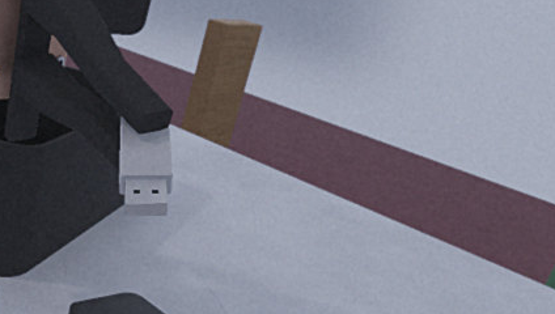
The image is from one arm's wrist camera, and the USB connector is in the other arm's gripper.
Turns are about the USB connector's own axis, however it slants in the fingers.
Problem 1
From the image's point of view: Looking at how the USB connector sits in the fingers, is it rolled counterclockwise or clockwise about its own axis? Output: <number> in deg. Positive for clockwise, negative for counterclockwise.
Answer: -12
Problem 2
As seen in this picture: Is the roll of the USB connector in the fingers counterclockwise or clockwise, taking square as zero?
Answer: counterclockwise
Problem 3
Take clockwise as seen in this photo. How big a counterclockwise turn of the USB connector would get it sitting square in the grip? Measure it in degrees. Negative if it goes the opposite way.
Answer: -12
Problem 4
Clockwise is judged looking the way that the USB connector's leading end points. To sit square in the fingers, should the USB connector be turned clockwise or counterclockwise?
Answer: counterclockwise
